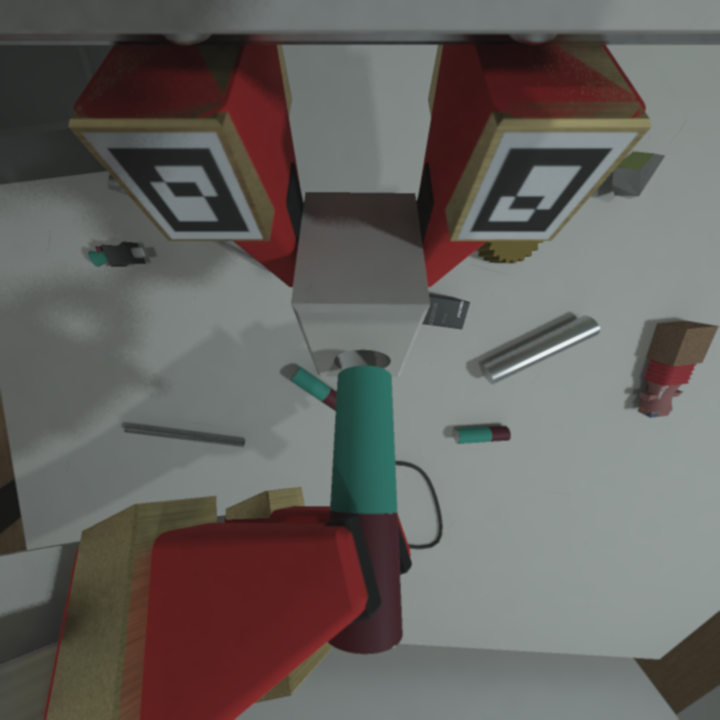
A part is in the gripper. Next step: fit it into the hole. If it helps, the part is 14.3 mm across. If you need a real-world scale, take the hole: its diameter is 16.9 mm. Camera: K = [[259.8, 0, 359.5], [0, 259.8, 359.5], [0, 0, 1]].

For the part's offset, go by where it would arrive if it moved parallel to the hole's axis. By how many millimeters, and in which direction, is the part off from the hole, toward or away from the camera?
6 mm toward the camera

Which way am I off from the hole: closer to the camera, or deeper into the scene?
Closer to the camera.

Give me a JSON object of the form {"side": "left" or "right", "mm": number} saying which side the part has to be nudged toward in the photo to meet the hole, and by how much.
{"side": "left", "mm": 1}

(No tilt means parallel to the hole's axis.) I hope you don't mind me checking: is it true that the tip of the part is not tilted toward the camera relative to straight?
Yes
